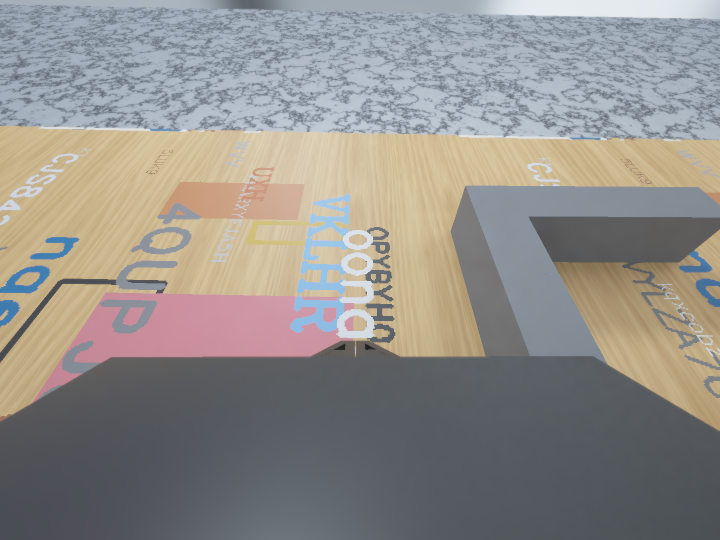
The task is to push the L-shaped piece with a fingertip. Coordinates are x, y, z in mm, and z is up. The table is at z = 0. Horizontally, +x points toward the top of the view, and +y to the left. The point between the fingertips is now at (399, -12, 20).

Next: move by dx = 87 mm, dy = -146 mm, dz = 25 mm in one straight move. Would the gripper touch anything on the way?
Yes

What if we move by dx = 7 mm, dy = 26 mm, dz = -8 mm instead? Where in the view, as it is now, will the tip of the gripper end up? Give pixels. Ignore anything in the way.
(292, 344)

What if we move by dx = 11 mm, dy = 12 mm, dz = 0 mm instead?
(324, 325)

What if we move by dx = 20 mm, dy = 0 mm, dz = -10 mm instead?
(355, 318)
